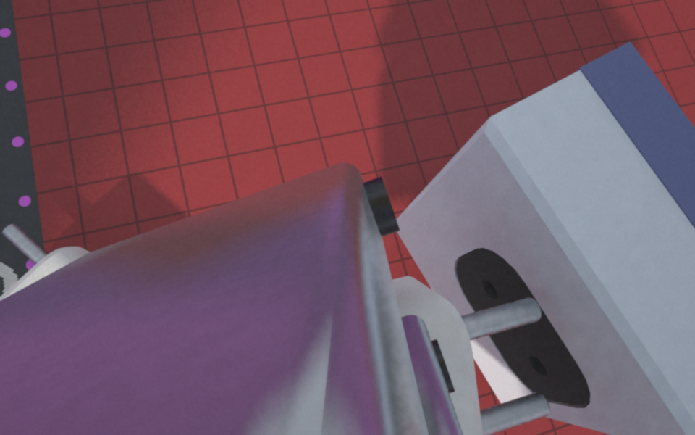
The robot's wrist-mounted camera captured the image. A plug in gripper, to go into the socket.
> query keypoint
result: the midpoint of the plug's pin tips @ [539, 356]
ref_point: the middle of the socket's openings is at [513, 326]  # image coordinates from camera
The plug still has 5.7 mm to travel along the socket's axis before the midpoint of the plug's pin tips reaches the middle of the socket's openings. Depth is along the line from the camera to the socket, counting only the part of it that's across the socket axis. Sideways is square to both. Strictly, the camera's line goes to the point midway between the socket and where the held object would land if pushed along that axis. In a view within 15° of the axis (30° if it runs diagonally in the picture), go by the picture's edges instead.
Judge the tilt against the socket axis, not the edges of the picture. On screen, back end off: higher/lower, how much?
Higher, 15°
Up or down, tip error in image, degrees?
Down 15°
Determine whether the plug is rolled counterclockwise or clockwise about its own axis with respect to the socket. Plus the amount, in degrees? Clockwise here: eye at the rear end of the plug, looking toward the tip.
Clockwise, 24 degrees
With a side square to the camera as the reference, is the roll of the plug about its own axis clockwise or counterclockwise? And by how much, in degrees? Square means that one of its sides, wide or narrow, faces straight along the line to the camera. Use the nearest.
Clockwise, 33 degrees
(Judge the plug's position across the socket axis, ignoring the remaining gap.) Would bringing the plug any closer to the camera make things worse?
Yes
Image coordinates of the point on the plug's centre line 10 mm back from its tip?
[491, 371]
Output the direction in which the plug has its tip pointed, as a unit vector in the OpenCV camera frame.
[0.96, -0.20, 0.21]
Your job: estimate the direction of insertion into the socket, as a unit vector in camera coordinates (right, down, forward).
[0.86, -0.46, 0.23]
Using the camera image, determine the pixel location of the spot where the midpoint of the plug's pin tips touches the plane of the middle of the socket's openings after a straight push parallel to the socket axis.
[562, 340]
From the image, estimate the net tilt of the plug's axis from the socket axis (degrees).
16 degrees
